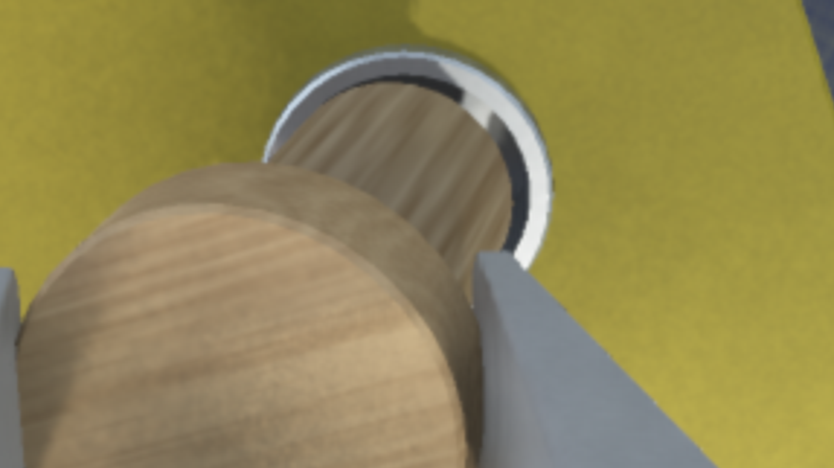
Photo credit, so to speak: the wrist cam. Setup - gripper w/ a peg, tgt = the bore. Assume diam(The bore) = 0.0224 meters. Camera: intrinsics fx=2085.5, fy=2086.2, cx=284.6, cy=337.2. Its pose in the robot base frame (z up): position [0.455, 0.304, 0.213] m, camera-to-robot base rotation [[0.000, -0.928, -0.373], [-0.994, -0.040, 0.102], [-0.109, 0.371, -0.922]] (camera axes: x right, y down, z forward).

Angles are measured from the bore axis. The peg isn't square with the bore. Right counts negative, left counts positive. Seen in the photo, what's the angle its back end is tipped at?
8.9°
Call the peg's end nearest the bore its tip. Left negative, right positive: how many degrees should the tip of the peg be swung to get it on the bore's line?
-8.9°
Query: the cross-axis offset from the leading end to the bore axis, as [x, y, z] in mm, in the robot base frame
[-0.5, -0.7, 0.0]
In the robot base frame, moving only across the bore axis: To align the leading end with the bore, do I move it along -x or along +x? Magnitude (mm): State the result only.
-x, 1 mm
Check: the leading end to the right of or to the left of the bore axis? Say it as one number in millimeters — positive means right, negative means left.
-1
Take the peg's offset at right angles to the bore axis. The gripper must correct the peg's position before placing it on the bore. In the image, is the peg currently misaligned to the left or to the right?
To the left
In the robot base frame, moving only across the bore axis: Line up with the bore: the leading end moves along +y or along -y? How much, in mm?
-y, 1 mm
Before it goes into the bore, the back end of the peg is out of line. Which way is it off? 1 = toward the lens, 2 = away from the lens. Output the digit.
2
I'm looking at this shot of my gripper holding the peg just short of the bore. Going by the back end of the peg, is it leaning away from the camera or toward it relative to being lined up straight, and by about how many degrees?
Away from the camera, 2.2°
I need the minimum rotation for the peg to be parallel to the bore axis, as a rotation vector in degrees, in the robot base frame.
[9, 1, 0]
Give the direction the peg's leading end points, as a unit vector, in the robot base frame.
[0.01, -0.16, -0.99]
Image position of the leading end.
(395, 197)
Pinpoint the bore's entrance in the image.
(404, 196)
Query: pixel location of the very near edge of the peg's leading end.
(415, 85)
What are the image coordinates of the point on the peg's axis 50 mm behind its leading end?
(232, 428)
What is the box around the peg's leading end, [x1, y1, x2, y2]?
[282, 83, 511, 306]
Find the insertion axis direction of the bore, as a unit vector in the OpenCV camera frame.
[0.11, -0.37, 0.92]
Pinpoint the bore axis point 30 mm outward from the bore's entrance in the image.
(382, 318)
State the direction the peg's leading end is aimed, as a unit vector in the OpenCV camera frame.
[0.27, -0.37, 0.89]
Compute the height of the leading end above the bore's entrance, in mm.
2 mm
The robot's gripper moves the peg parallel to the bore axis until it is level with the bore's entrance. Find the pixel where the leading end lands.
(396, 190)
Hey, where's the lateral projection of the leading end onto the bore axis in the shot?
(403, 202)
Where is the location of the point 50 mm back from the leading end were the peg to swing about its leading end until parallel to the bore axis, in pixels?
(349, 429)
